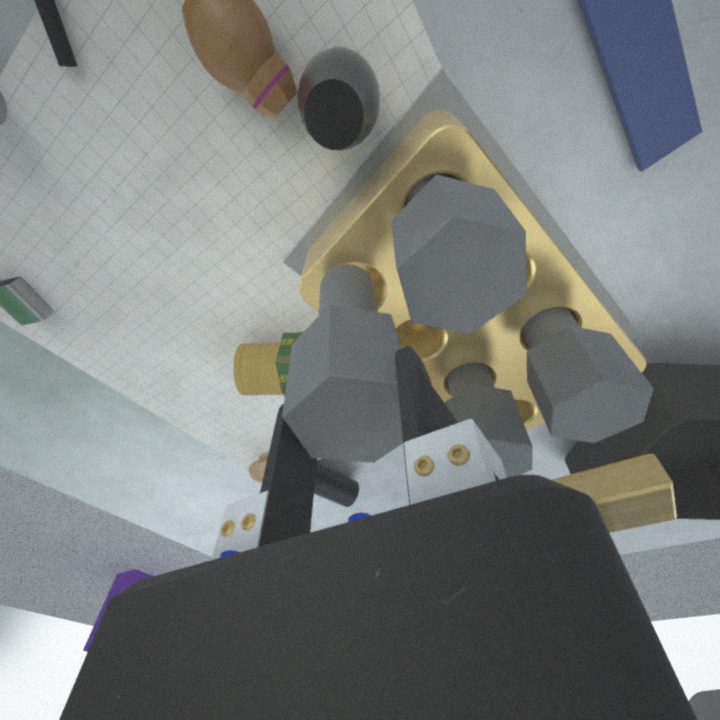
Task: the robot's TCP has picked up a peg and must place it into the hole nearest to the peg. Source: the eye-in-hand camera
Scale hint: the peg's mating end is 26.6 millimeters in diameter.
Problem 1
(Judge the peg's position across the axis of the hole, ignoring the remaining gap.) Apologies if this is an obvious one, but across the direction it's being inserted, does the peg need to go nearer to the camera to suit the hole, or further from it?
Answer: further
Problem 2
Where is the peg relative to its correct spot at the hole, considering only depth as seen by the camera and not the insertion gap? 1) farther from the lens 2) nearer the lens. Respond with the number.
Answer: 2
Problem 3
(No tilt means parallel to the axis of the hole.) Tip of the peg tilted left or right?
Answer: Left
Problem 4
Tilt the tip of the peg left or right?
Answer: Right
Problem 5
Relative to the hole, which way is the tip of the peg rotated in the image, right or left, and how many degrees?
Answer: Left, 4 degrees
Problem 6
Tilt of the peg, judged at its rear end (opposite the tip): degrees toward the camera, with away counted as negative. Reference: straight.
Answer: 3°
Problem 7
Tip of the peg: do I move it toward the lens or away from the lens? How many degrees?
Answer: Toward the lens, 3°
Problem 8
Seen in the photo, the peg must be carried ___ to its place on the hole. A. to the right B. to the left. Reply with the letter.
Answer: A
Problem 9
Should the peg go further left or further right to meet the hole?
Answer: right
